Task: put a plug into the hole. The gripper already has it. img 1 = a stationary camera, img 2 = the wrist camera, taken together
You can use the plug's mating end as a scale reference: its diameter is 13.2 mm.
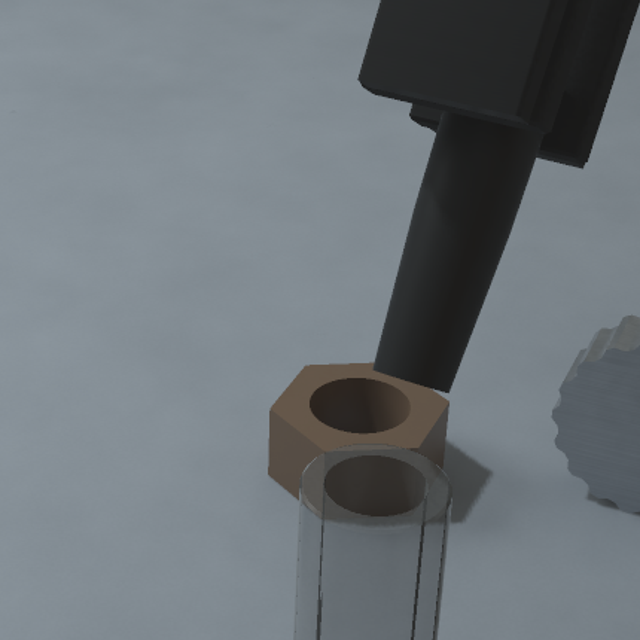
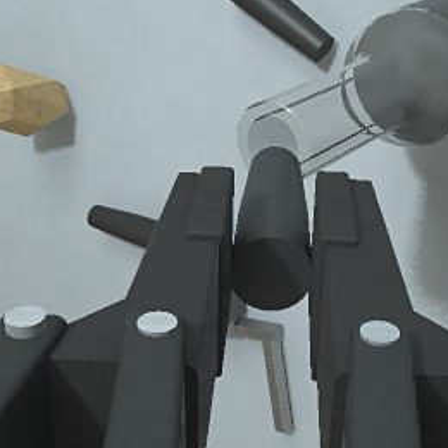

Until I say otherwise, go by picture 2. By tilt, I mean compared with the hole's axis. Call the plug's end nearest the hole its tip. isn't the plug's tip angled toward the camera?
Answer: no
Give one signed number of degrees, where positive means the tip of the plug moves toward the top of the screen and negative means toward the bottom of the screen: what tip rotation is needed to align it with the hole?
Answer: -19
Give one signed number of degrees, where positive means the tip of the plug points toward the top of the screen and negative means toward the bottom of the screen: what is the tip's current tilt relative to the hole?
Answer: 19
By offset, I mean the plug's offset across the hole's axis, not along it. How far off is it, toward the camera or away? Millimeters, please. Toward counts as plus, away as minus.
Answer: +7.3 mm
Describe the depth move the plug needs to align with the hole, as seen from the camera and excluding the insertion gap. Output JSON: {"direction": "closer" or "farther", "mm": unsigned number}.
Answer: {"direction": "farther", "mm": 7.3}
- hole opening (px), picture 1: (375, 485)
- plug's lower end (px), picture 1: (410, 381)
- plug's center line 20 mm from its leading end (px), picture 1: (456, 238)
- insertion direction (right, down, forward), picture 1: [0.01, 0.82, 0.57]
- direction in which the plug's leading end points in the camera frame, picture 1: [-0.29, 0.95, 0.10]
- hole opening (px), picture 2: (272, 145)
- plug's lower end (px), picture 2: (275, 170)
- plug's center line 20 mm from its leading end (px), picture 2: (273, 210)
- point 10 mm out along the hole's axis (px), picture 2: (245, 158)
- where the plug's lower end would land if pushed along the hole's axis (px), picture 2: (305, 154)
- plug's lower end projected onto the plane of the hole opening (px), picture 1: (404, 452)
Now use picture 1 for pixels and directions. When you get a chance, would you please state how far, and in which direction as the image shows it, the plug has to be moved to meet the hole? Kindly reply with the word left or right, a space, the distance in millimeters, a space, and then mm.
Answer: left 3.5 mm
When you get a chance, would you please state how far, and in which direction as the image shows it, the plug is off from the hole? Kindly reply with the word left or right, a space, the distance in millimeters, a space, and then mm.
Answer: right 3.5 mm
